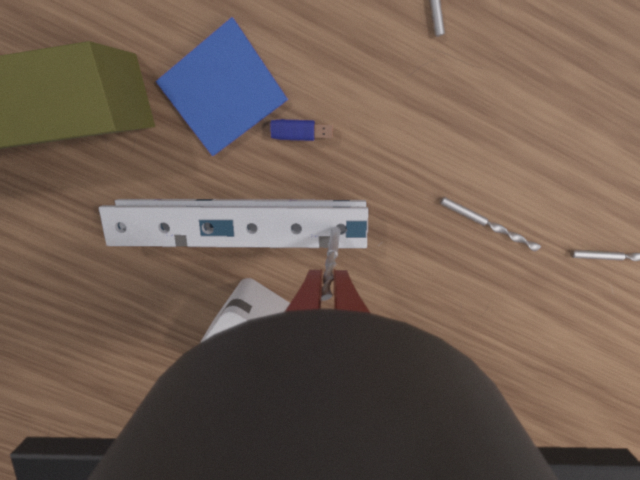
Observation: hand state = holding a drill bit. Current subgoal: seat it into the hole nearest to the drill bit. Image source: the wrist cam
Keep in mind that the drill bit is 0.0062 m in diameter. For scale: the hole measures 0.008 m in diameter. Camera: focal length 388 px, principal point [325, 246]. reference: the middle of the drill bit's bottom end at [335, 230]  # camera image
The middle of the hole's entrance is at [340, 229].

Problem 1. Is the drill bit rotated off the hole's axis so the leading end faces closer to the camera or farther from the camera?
Closer
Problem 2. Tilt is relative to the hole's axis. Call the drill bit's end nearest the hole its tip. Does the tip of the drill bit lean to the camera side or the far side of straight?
It leans to the camera side, by 6°.
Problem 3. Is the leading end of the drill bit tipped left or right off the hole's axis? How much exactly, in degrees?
Right, 3 degrees
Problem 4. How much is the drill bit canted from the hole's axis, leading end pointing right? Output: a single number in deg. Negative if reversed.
3
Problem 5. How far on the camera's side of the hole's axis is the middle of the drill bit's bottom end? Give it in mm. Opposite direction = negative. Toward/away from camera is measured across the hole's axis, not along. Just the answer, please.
-0.5
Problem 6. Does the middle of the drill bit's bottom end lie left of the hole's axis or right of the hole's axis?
Left
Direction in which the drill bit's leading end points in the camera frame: [0.08, -0.43, 0.90]
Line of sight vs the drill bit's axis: 23 degrees
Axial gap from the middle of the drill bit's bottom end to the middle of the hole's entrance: 1.5 mm
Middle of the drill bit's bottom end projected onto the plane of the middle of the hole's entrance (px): [335, 229]
